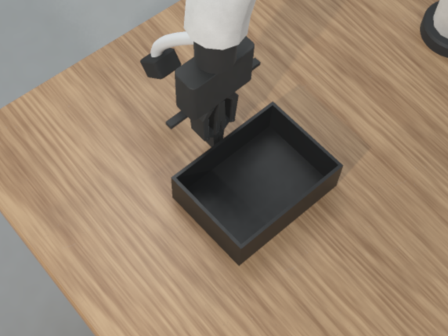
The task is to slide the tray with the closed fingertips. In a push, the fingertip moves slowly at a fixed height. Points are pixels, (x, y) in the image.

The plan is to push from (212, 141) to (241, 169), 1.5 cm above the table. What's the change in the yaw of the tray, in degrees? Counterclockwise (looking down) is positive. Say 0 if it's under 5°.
0
